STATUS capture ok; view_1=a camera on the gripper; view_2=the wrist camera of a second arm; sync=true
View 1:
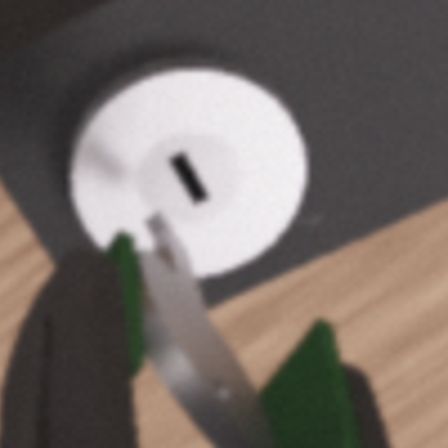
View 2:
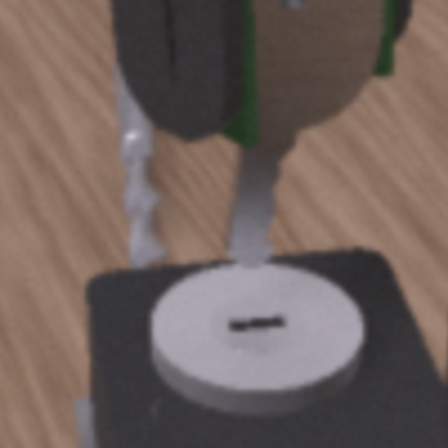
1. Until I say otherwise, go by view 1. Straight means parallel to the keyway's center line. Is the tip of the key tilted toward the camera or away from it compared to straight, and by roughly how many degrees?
Away from the camera, 5.5°

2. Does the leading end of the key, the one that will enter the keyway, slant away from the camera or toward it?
away

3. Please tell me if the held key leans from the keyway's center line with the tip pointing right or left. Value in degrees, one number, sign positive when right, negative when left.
-3.0

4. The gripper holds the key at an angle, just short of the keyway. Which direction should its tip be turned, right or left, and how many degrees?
Right, 3.0 degrees

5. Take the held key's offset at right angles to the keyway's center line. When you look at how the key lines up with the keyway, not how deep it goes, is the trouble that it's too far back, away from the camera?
Yes

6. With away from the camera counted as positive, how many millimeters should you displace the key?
-2 mm

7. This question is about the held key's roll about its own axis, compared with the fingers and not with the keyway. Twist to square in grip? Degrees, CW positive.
-26.4°

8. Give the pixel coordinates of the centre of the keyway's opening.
x=189, y=178

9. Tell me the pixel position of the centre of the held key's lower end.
x=160, y=223

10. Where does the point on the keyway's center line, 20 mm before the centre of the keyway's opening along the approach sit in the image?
x=204, y=256

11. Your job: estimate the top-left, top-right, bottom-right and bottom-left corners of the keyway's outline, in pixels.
x=166, y=158, x=184, y=149, x=211, y=198, x=194, y=206

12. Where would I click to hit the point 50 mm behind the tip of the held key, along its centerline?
x=217, y=425

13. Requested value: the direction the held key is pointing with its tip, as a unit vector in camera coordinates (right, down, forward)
[-0.15, -0.48, 0.86]

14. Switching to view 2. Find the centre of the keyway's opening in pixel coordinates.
x=257, y=324

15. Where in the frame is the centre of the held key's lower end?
x=250, y=263

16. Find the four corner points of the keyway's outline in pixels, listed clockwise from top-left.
x=227, y=321, x=283, y=316, x=286, y=326, x=230, y=332

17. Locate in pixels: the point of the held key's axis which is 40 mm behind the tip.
x=284, y=26

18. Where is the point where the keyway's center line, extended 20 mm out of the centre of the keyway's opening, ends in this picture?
x=260, y=209

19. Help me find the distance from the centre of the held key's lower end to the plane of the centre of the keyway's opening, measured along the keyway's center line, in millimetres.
7 mm

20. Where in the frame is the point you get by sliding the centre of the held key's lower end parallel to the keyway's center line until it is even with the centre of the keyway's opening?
x=249, y=304

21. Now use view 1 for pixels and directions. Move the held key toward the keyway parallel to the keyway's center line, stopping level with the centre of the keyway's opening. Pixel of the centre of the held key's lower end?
x=155, y=195

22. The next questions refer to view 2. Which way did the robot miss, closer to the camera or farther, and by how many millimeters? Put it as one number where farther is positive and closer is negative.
+5 mm

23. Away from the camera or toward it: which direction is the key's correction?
Toward the camera.
